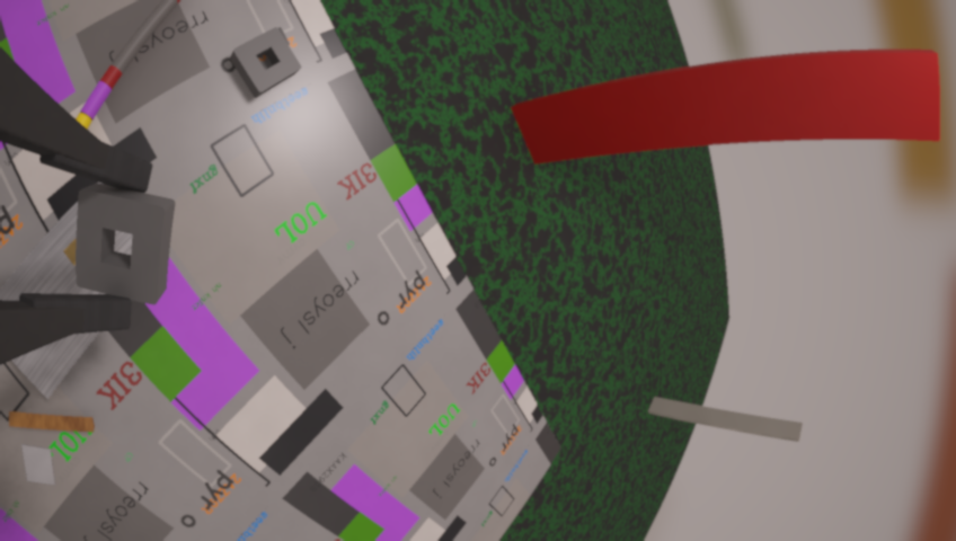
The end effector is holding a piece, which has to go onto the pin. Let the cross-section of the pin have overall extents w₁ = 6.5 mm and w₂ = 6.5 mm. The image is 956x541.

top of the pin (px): [74, 251]
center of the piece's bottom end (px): [129, 238]
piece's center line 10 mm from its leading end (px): [116, 248]
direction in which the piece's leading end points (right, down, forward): [-0.38, -0.35, 0.85]

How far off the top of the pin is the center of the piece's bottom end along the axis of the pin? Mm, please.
Hard to tell when looking along the axis: probably 5 to 22 mm. A look from the side would help.
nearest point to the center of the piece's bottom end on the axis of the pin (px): [63, 252]
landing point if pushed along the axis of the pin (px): [132, 239]
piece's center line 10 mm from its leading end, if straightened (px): [127, 237]

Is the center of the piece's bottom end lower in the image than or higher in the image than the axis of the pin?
higher

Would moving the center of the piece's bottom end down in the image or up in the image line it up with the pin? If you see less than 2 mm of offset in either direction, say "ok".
down

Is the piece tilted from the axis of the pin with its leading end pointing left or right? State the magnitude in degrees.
right, 20.5 degrees

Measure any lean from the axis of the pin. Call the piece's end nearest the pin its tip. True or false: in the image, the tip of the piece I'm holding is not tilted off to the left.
True

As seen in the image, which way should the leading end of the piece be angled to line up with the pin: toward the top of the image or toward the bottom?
bottom

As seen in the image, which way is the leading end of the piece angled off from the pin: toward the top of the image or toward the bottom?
top
